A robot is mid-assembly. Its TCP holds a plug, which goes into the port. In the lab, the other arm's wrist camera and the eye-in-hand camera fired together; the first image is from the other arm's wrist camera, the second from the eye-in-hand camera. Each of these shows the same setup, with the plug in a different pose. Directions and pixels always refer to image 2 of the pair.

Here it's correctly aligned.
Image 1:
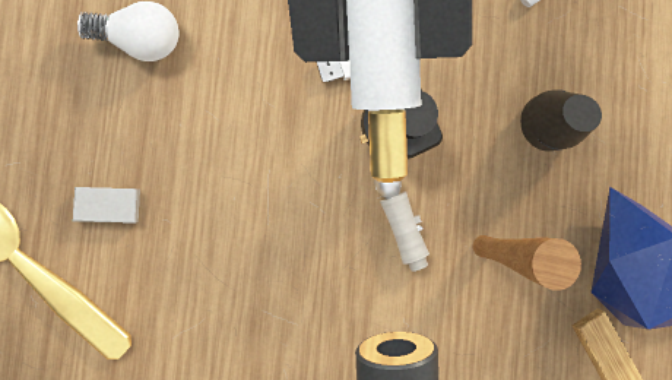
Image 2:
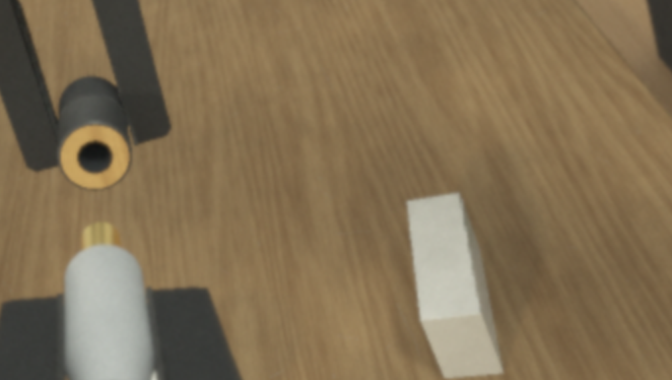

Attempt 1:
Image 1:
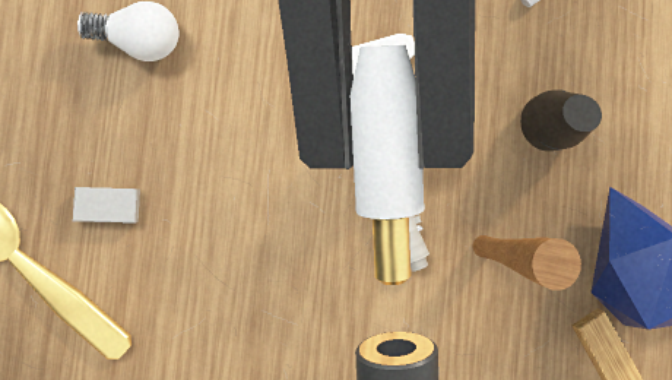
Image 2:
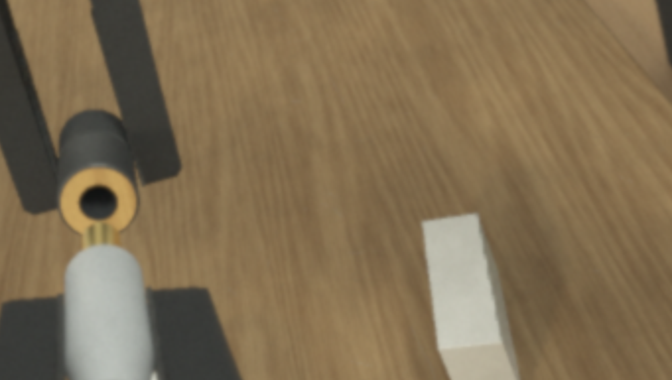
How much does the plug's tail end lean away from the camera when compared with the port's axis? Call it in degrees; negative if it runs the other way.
0
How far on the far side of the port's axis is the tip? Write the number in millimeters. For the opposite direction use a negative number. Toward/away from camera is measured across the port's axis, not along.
-0.3
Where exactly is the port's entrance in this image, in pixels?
(98, 202)
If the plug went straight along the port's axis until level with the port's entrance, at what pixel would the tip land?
(98, 200)

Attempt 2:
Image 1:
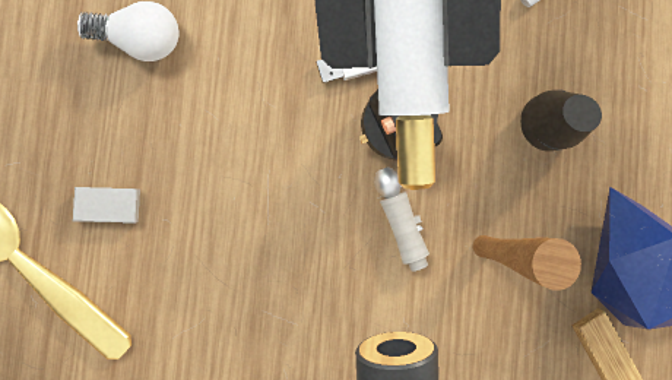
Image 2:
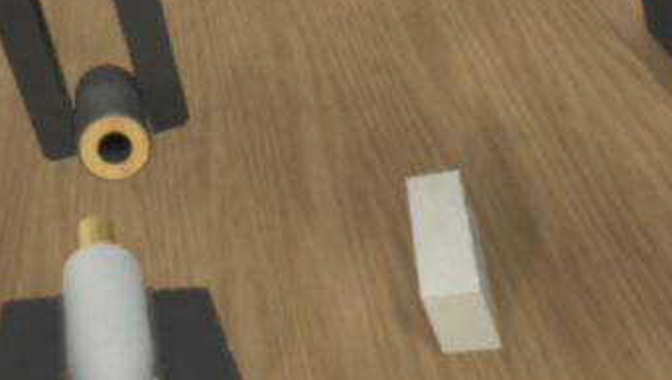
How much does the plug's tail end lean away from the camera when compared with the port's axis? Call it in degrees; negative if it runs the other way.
+2
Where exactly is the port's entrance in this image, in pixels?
(114, 148)
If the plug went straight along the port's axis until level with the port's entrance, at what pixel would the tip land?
(90, 149)

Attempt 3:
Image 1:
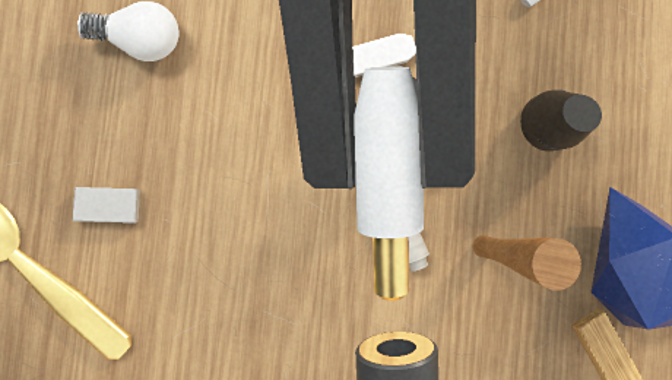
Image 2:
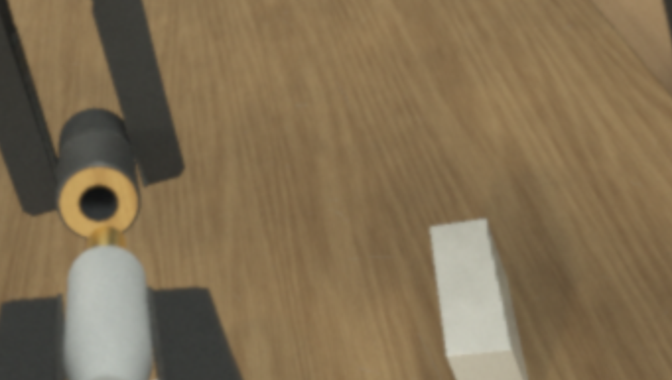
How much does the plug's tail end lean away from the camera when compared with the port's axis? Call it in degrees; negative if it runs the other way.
-2
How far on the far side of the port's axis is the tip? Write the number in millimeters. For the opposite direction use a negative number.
+2.0
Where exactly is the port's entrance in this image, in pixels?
(98, 203)
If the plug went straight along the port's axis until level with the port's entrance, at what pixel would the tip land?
(105, 215)

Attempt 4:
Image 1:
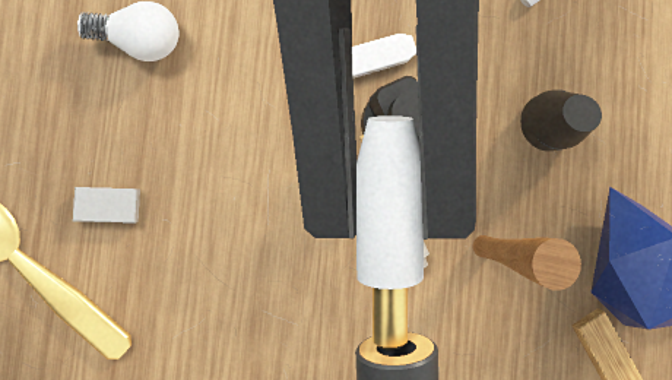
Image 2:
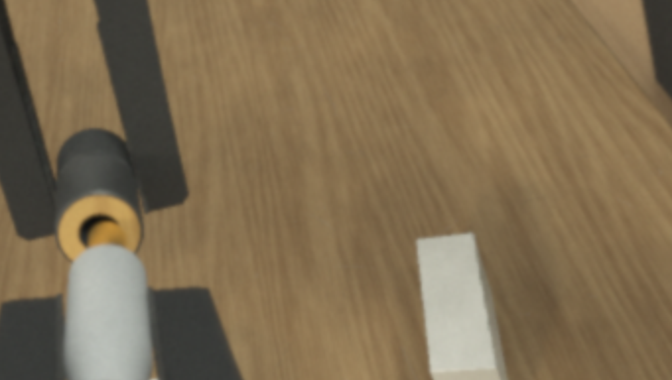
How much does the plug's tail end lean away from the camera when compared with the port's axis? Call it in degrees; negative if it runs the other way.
0
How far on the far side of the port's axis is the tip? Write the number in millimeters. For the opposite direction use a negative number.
+0.6
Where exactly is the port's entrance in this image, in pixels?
(99, 232)
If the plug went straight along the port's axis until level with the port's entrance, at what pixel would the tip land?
(107, 236)

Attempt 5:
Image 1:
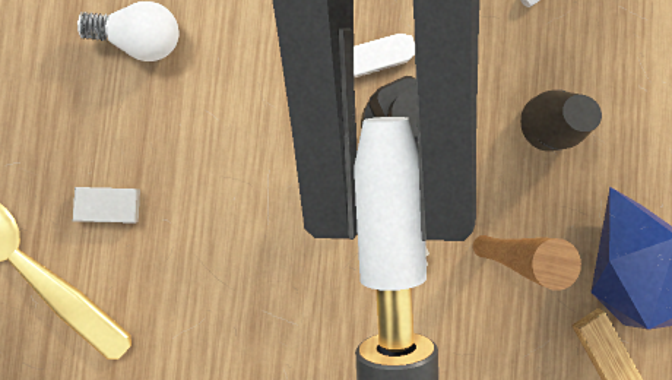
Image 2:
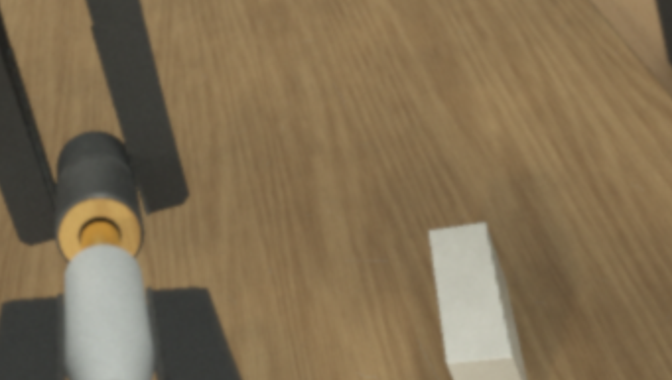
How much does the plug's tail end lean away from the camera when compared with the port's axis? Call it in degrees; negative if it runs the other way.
0
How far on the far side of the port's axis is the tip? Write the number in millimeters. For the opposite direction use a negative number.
+0.1
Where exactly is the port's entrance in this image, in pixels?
(99, 235)
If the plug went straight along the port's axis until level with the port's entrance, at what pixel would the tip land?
(99, 236)
